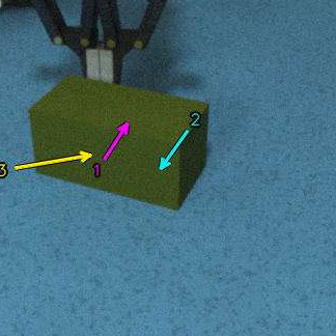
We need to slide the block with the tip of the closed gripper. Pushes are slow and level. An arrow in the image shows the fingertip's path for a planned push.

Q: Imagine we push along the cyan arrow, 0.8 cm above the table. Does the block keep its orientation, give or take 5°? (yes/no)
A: no
